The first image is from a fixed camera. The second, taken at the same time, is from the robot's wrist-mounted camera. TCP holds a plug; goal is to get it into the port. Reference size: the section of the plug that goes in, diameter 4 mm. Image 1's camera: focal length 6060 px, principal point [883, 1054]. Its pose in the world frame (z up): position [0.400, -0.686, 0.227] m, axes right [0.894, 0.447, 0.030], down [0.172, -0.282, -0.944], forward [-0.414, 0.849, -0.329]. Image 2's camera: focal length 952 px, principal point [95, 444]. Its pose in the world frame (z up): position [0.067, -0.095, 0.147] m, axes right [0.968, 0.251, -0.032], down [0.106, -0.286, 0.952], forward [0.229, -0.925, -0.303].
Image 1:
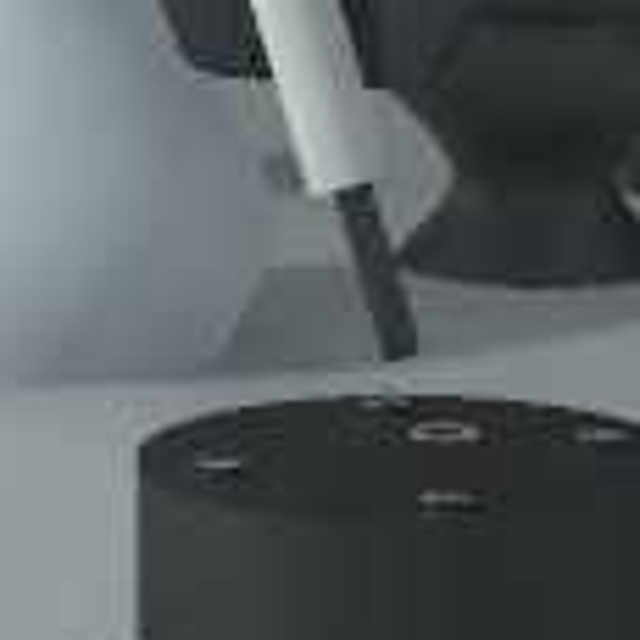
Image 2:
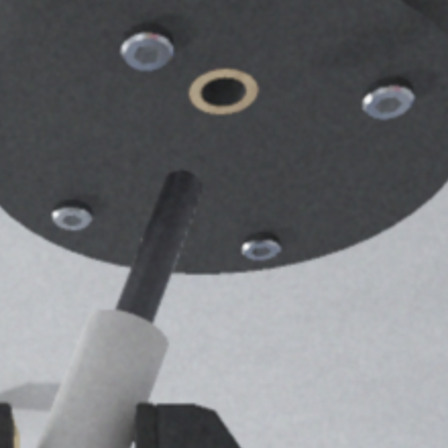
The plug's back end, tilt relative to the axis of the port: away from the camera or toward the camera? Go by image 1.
away

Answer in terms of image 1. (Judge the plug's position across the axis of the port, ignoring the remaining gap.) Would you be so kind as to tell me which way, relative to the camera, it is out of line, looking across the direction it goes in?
Toward the camera

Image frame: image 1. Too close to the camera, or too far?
Too close.

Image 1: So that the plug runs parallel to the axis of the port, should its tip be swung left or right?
left

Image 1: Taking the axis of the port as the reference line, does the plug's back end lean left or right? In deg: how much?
left, 17.1°
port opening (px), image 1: [444, 433]
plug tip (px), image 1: [403, 357]
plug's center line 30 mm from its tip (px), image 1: [314, 65]
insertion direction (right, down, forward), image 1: [-0.03, 0.94, 0.33]
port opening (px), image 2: [223, 92]
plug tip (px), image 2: [186, 179]
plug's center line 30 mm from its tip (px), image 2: [85, 444]
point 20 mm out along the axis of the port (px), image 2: [225, 270]
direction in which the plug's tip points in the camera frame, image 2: [0.34, -0.90, 0.29]
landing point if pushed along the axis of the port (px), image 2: [186, 111]
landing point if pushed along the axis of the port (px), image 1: [402, 437]

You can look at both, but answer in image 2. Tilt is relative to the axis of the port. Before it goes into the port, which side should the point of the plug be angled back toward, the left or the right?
It should be angled back toward the left.

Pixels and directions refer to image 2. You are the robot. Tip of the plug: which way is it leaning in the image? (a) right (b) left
a

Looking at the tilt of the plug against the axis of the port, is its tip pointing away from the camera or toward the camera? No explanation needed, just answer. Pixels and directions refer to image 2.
away
